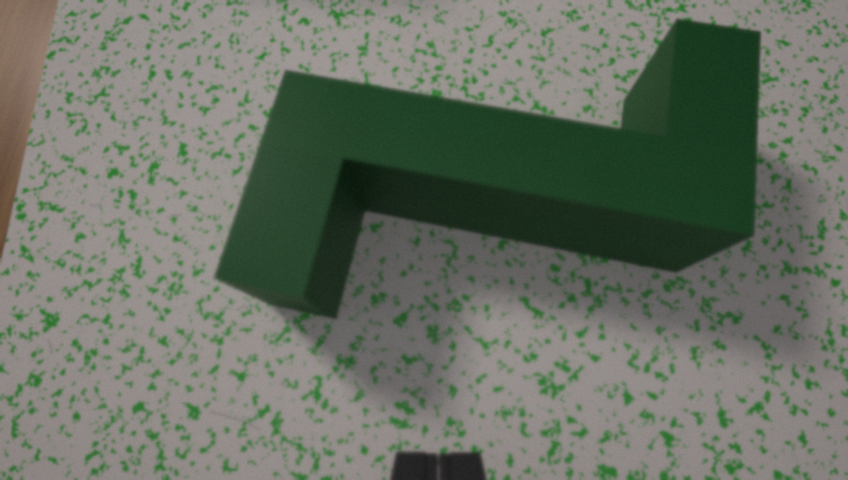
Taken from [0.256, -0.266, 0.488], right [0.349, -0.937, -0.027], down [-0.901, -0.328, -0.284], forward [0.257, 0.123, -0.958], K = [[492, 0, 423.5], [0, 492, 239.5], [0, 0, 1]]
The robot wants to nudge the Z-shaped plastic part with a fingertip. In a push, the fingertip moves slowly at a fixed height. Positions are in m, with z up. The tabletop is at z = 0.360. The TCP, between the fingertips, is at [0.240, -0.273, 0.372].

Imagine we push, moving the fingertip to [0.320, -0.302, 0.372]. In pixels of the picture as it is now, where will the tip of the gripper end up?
[658, 186]

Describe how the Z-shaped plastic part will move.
It slides, and turns counterclockwise by about 20° (seen from above).

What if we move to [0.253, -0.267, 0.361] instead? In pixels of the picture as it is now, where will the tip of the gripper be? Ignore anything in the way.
[434, 398]

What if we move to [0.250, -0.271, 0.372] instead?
[446, 418]

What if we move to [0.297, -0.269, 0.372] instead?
[503, 228]
